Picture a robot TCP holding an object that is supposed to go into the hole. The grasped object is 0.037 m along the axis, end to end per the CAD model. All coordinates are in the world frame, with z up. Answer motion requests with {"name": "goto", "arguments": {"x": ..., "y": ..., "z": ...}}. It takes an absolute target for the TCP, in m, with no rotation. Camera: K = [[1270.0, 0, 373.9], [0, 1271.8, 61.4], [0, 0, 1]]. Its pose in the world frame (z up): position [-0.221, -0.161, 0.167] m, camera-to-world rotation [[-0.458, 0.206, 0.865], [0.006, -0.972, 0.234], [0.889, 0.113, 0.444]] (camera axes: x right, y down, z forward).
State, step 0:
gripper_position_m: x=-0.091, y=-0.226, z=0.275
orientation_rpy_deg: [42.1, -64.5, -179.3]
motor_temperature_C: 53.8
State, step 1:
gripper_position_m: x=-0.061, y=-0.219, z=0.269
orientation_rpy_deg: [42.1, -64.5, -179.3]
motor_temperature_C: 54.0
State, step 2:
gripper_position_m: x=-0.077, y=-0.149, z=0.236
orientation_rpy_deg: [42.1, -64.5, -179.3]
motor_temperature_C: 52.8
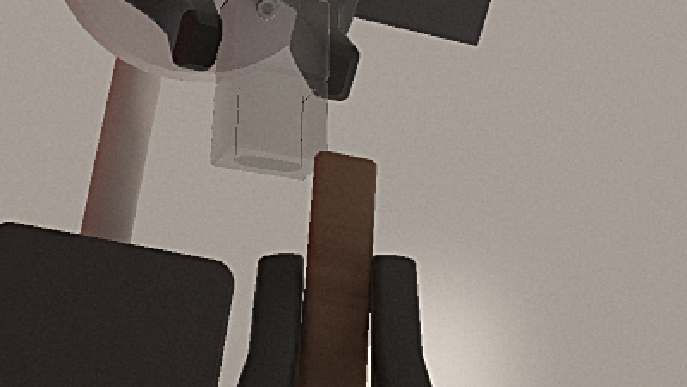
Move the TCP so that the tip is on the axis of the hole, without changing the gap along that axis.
{"name": "goto", "arguments": {"x": -0.070, "y": -0.150, "z": 0.228}}
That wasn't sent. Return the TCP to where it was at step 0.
{"name": "goto", "arguments": {"x": -0.091, "y": -0.226, "z": 0.275}}
